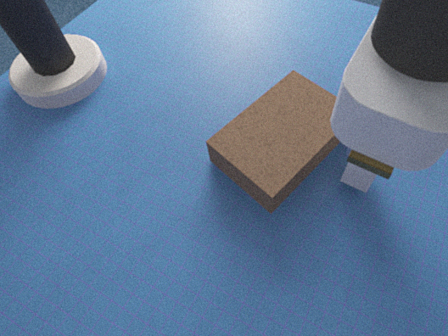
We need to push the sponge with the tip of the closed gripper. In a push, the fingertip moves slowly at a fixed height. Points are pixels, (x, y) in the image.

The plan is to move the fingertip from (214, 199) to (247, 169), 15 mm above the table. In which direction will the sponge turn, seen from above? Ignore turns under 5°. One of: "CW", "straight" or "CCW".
straight
